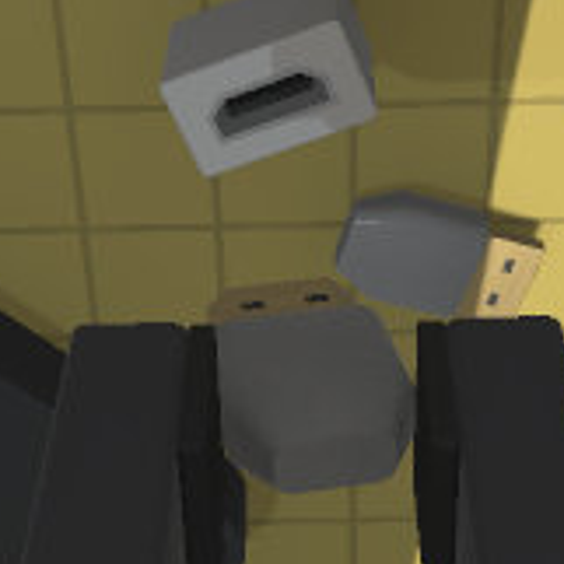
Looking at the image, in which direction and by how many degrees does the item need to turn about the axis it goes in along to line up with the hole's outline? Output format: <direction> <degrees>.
counterclockwise 21
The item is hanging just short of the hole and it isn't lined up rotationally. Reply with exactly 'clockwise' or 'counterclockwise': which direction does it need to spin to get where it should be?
counterclockwise
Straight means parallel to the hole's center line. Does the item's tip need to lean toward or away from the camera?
It needs to lean toward the camera.
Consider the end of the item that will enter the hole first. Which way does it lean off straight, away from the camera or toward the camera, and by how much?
Away from the camera, 7°
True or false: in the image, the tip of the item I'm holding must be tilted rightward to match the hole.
True
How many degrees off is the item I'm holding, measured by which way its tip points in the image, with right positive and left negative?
-10°
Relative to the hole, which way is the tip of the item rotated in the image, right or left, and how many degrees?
Left, 10 degrees
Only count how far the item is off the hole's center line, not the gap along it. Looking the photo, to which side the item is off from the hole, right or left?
Right
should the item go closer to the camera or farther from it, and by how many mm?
farther from the camera, 1 mm
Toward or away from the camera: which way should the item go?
Away from the camera
